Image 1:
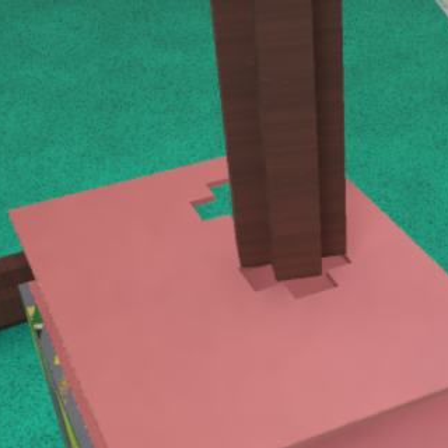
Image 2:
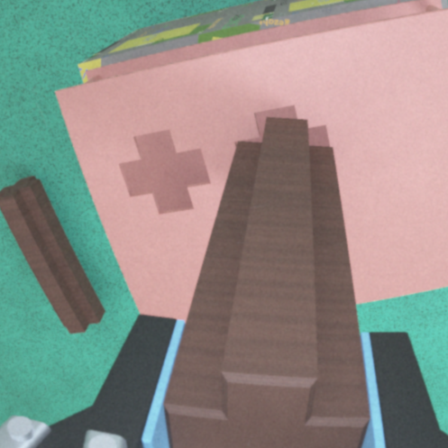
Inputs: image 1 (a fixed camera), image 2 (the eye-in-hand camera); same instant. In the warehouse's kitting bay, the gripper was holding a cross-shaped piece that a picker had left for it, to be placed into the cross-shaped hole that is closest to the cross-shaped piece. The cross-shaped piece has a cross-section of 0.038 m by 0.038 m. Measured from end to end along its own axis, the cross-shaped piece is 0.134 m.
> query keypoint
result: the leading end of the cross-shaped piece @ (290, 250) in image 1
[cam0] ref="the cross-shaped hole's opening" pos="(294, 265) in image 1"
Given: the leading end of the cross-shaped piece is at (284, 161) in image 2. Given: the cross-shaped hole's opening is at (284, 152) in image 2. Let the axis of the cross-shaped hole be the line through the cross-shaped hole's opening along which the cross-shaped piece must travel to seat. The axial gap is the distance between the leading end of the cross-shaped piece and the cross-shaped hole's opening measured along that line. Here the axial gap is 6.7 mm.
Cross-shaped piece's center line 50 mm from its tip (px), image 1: (282, 123)
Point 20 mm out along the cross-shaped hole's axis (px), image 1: (292, 218)
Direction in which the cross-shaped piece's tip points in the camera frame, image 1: [0.03, 0.78, 0.63]
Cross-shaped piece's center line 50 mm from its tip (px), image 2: (280, 224)
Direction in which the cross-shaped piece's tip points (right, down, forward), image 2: [0.05, -0.34, 0.94]
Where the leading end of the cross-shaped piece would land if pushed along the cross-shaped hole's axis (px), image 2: (284, 154)
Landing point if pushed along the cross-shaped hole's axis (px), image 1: (291, 266)

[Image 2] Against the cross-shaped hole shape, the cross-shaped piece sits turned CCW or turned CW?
CW

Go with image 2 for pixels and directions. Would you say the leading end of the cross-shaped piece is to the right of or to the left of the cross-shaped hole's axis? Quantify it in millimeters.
Right, 0.4 mm

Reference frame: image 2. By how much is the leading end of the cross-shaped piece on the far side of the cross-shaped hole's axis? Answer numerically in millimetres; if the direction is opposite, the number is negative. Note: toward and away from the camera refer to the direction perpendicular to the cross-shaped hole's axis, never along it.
+1.2

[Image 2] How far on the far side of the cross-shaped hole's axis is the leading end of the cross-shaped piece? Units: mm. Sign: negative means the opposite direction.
+1.2

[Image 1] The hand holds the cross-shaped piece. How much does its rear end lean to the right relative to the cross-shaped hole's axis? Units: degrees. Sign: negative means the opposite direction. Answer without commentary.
0.0
